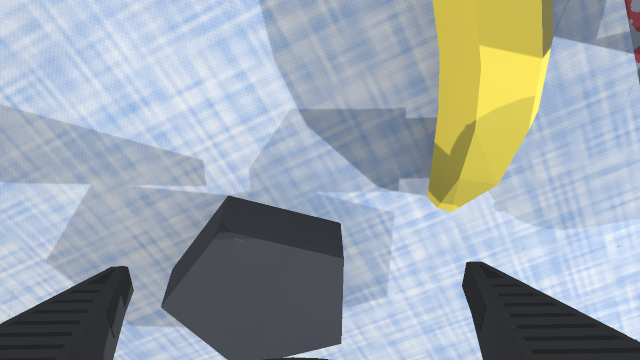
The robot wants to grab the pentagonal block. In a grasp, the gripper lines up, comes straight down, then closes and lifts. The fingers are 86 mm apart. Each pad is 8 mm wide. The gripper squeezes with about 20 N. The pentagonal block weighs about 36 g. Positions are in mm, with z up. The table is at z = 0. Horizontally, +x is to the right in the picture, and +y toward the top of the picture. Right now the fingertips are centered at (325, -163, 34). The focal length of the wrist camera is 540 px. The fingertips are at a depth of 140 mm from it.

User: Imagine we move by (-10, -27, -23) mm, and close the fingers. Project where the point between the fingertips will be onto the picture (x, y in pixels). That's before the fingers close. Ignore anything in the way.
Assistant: (269, 290)

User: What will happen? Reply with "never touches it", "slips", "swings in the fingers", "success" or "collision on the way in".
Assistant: success

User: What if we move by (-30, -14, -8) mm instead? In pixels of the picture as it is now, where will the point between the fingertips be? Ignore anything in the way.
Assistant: (192, 293)

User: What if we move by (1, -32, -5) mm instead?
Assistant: (305, 345)

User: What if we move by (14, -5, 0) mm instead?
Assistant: (351, 290)
